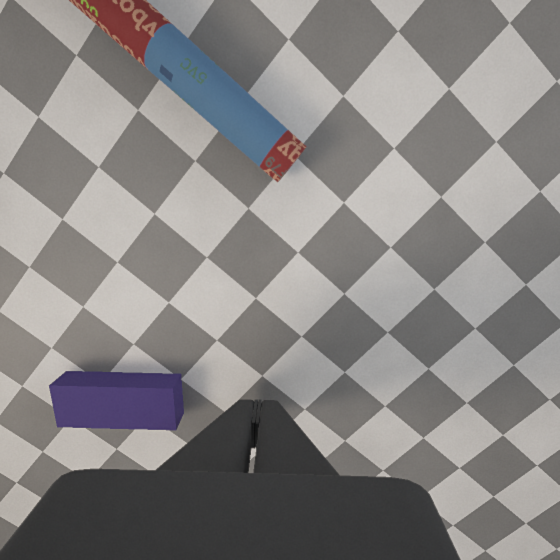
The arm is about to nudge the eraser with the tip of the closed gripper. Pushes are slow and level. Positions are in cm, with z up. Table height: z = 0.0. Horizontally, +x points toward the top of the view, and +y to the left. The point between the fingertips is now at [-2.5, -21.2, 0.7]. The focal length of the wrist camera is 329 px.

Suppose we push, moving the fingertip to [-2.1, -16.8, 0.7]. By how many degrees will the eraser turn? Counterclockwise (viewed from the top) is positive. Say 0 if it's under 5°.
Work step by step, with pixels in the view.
The push goes from [258, 411] to [160, 403].
In the view, it goes mostly left.
The center of mass is at [120, 400].
The push's line passes through the center of mass.
Pushing left, through the center of mass, slides it with almost no turn.
Answer: 0
